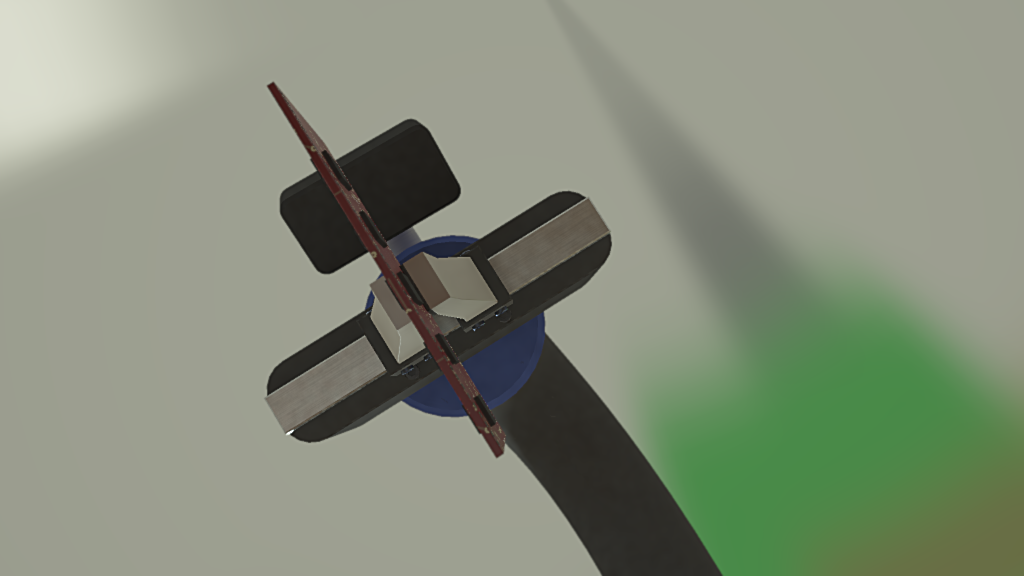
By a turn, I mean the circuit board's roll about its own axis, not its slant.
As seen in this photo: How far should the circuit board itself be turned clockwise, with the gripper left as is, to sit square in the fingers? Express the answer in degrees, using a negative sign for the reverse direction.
0

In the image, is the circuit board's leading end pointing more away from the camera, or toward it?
Toward
